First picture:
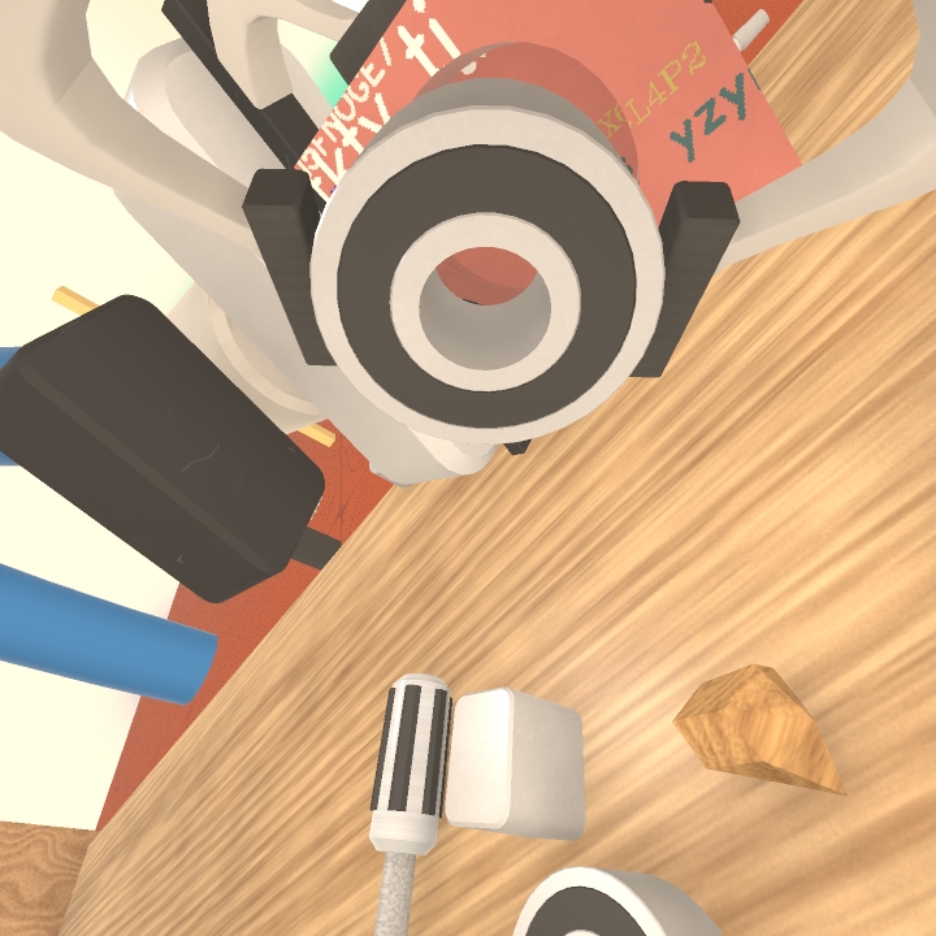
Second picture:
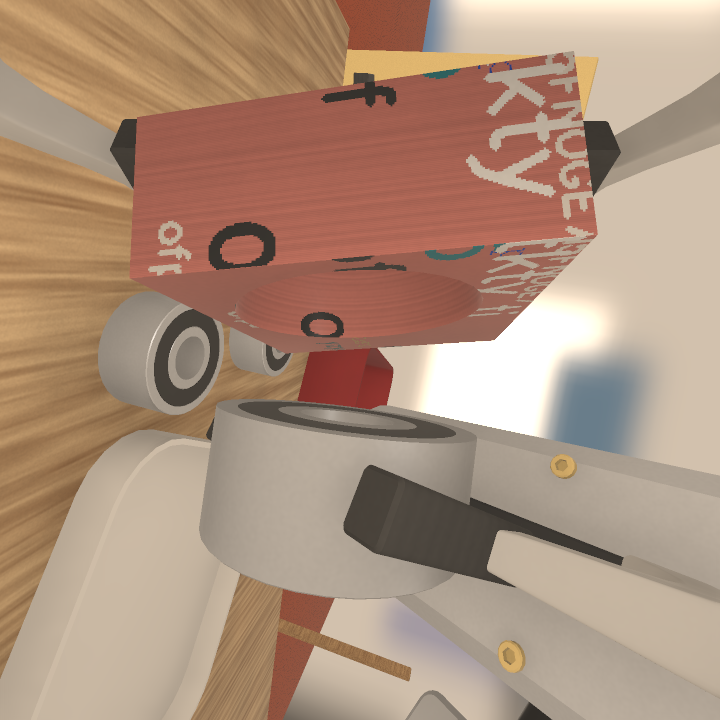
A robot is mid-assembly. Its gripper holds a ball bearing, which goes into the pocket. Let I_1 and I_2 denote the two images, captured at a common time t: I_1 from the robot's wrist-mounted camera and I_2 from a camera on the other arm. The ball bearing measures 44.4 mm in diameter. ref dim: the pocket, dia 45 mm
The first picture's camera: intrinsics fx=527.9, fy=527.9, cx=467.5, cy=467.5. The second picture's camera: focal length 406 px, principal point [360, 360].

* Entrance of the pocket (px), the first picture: [507, 202]
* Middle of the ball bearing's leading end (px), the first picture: [487, 254]
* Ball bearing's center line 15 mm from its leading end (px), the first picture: [485, 297]
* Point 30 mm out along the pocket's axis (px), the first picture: [470, 254]
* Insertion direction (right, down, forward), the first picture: [0.23, -0.61, 0.76]
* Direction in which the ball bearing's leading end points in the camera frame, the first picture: [0.04, -0.68, 0.73]
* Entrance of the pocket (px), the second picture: [359, 313]
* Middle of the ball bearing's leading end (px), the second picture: [347, 416]
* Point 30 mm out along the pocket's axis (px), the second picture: [365, 477]
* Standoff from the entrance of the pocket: 19.2 mm
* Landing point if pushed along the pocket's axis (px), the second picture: [344, 311]
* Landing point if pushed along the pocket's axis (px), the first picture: [508, 222]
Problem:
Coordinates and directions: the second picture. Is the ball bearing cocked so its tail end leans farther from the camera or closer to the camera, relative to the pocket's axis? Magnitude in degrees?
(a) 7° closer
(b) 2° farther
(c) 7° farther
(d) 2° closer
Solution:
c
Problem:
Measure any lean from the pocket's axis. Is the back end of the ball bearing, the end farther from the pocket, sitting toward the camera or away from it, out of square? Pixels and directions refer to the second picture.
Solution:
Away from it
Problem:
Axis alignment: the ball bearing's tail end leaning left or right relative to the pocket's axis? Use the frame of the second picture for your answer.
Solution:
Left
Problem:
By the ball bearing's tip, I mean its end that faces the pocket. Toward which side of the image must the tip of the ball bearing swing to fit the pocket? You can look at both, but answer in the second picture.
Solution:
Left
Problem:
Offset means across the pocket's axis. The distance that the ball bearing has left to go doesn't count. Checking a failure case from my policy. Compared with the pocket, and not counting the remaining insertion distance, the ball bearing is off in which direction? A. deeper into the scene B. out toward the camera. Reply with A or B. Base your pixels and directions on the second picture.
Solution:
B
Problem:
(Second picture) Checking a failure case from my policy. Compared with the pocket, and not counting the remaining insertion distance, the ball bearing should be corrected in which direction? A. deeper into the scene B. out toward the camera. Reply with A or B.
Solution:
A
